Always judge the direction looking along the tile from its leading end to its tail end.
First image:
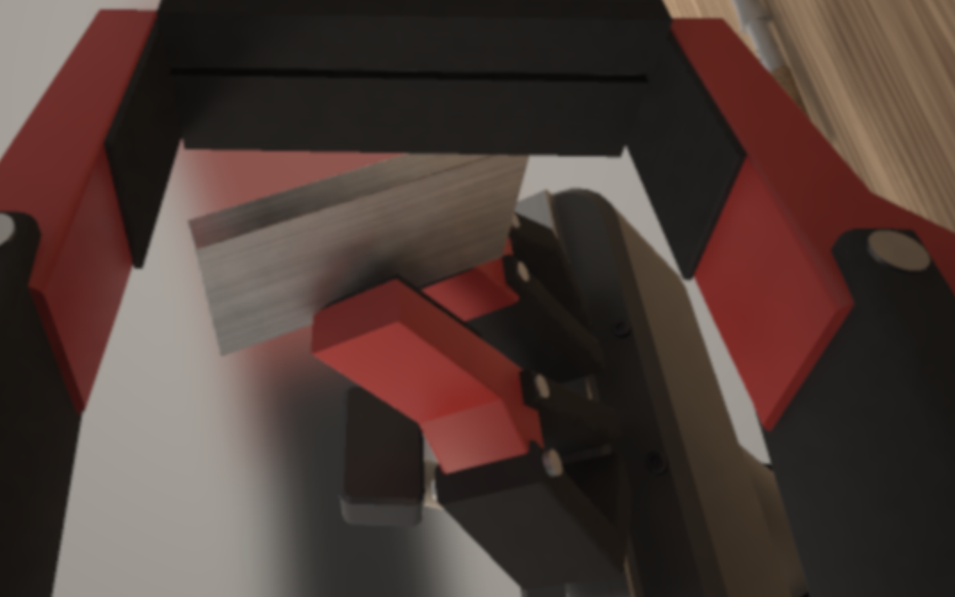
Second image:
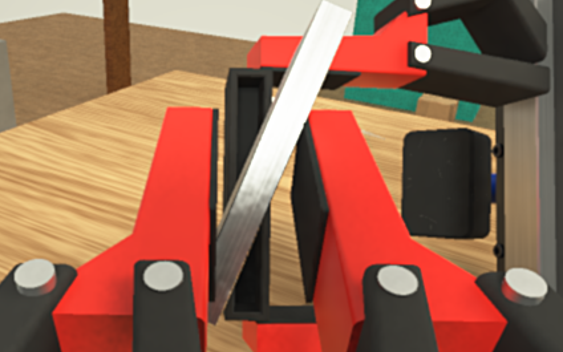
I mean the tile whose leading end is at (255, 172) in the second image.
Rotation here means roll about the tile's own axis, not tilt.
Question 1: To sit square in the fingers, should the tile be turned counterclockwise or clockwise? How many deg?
23° clockwise
